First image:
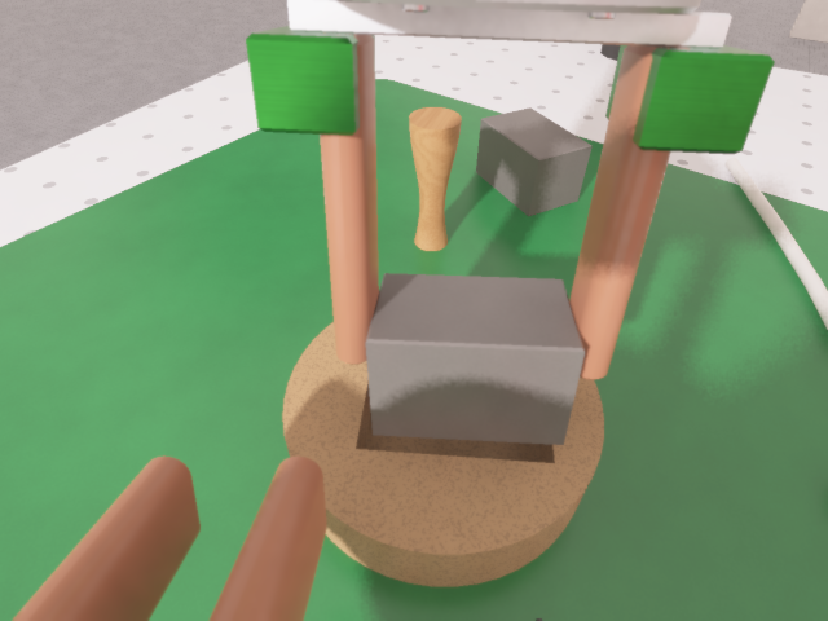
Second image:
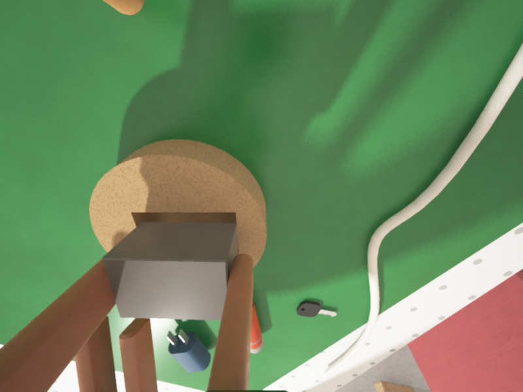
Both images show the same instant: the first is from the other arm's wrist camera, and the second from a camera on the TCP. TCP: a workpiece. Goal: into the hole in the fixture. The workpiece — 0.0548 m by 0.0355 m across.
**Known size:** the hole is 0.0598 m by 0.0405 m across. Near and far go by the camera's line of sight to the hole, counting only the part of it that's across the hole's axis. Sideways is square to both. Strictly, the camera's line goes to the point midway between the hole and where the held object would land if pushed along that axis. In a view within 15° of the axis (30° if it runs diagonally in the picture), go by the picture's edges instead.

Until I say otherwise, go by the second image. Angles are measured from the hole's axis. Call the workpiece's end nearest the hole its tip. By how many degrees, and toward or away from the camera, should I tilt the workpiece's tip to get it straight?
9 degrees, toward the camera.
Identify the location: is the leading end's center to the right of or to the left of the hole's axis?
right
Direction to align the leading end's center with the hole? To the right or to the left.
left
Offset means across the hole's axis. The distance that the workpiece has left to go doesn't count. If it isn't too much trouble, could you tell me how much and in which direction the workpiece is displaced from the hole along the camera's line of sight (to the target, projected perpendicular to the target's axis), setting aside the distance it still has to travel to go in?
1.1 mm away from the camera
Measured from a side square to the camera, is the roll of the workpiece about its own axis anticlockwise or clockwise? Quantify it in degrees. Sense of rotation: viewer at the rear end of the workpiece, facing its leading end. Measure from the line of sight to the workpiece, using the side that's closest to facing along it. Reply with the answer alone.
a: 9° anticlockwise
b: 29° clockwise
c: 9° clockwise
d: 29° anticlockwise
d
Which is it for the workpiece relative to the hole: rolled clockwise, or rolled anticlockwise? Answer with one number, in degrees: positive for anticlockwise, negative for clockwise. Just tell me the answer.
0
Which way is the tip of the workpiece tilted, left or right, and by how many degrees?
Right, 6 degrees
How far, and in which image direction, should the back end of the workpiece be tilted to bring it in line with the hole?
6° to the right
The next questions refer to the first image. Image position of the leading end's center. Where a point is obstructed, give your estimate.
(467, 399)
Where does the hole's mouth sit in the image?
(456, 401)
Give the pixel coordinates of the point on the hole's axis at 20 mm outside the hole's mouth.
(460, 361)
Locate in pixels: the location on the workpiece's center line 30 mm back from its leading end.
(472, 321)
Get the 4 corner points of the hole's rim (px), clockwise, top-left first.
(374, 349), (542, 360), (554, 463), (355, 448)
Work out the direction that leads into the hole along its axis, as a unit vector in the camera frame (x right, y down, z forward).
[-0.02, 0.70, 0.71]
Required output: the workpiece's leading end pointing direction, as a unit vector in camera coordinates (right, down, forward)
[0.00, 0.82, 0.57]
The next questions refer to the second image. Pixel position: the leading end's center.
(192, 248)
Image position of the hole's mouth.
(189, 239)
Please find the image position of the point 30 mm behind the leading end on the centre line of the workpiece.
(173, 284)
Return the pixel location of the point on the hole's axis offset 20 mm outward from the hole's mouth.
(179, 264)
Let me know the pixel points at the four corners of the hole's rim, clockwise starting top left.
(130, 212), (235, 212), (239, 262), (149, 261)
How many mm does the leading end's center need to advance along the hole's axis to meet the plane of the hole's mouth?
5.0 mm
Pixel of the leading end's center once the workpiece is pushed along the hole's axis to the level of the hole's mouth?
(194, 242)
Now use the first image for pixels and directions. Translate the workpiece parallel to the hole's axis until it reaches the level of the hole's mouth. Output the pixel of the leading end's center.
(465, 408)
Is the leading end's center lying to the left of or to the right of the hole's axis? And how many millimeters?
right, 3.3 mm
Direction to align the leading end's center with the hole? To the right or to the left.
left
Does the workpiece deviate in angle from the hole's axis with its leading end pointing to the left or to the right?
right
